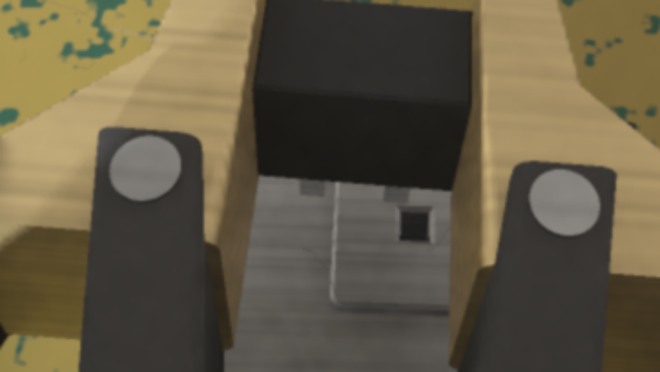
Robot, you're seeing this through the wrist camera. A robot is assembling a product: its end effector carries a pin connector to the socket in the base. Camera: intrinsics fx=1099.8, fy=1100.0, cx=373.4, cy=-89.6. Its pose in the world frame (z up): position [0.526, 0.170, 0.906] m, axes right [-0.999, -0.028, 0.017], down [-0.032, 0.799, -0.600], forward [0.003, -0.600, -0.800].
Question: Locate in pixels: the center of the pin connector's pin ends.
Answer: (354, 187)
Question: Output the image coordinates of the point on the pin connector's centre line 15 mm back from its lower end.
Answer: (360, 109)
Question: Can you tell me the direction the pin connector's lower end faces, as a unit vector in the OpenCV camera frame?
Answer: [-0.05, 0.64, 0.77]
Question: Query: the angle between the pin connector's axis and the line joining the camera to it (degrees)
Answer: 26
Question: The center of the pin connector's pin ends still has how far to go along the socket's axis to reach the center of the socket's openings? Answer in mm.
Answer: 8.2 mm
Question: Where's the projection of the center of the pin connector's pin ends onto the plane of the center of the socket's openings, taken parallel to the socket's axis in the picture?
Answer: (354, 219)
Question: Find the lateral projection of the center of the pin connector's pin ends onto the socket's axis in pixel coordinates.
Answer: (460, 194)
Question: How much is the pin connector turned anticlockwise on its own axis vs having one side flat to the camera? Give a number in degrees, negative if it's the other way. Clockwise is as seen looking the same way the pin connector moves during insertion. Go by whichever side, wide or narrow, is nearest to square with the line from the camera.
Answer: 0
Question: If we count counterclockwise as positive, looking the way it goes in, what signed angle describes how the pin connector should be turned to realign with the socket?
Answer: 2°
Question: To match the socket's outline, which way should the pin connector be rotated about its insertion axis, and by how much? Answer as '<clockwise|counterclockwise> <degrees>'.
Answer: counterclockwise 2
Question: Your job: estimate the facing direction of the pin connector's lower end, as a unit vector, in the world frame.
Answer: [0.03, 0.05, -1.00]
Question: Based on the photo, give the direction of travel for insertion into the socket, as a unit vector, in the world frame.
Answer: [0.00, 0.00, -1.00]
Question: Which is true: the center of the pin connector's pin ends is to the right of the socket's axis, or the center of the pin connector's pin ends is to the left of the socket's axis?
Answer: Left
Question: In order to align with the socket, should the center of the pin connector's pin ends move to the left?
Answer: No
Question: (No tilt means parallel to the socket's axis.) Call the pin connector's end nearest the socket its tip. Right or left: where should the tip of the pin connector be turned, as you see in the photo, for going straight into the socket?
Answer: right
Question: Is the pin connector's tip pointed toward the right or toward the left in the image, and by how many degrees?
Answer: Toward the left, 2°
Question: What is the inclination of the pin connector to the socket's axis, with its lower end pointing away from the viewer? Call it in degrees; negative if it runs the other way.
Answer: -3
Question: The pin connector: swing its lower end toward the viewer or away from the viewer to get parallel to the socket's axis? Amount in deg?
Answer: 3 deg away
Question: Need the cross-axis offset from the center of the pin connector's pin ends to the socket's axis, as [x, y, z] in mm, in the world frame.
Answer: [-10.2, 0.3, 0.0]
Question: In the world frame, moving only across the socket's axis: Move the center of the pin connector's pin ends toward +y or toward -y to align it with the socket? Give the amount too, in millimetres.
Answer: 0.3 mm +y
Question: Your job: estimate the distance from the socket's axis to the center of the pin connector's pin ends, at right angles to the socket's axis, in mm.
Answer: 10.2
